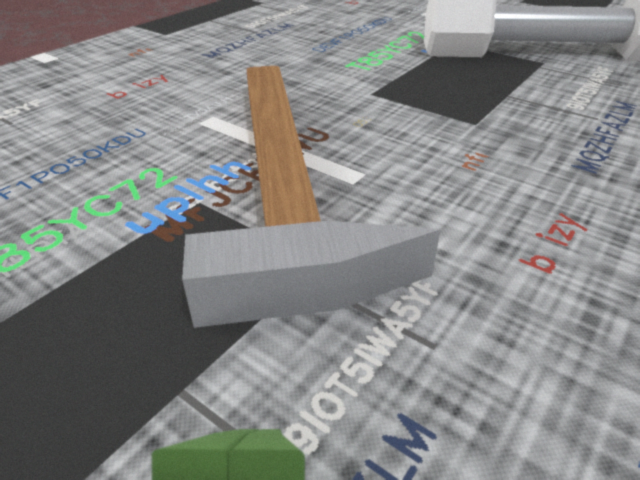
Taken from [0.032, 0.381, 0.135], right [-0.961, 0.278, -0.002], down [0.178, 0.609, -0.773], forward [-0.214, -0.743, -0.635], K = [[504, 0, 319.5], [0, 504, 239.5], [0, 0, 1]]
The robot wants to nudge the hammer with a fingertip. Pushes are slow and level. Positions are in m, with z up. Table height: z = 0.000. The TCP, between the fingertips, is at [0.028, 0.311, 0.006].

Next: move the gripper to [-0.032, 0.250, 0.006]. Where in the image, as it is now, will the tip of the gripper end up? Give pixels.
[384, 264]

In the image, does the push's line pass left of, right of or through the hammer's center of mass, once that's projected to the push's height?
Right of it

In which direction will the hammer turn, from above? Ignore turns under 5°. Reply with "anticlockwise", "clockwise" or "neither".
anticlockwise
